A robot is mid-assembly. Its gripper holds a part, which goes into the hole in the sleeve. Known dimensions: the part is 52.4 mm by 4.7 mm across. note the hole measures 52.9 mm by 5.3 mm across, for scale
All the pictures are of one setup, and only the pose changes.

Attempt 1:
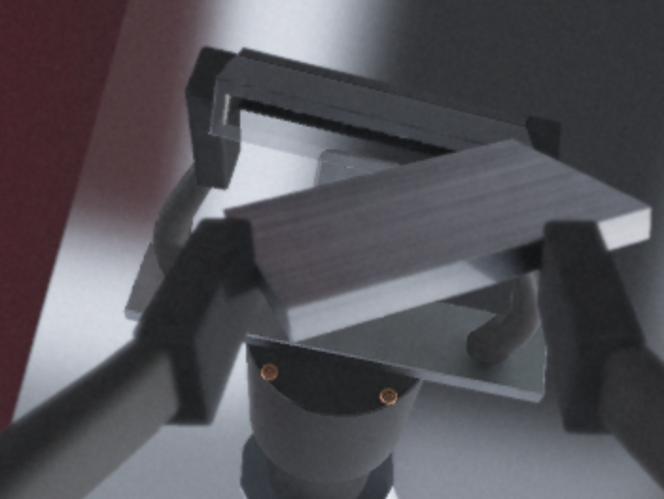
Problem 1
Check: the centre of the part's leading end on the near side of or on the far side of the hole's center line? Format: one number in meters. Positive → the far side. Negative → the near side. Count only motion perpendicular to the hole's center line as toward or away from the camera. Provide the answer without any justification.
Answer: +0.0024

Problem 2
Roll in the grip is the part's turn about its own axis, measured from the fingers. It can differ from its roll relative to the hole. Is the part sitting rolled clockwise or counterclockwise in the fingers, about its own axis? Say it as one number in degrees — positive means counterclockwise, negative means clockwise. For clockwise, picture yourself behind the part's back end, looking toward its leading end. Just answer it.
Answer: +6

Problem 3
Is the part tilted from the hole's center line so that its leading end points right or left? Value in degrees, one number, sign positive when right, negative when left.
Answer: -23

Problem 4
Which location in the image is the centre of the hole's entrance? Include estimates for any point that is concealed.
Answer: [371, 145]

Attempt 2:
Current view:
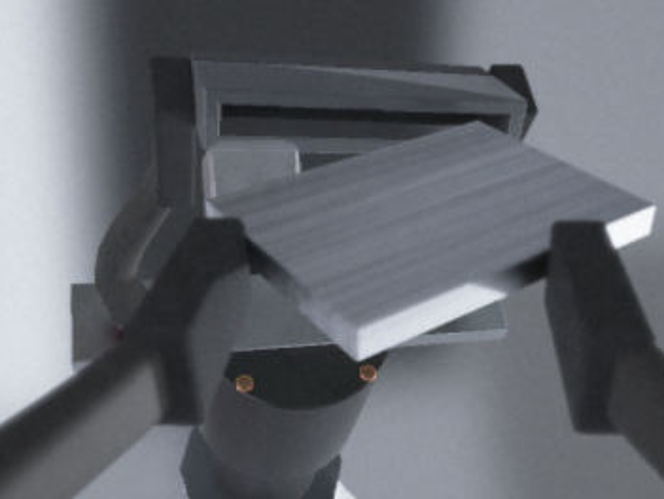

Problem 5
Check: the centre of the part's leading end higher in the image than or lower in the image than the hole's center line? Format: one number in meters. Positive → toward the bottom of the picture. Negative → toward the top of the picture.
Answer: +0.0022

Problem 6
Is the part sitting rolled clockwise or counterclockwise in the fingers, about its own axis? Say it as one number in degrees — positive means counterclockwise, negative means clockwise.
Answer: -2

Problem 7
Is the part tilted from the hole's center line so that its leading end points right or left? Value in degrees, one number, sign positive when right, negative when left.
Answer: -20

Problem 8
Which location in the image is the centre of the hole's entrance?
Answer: [373, 125]
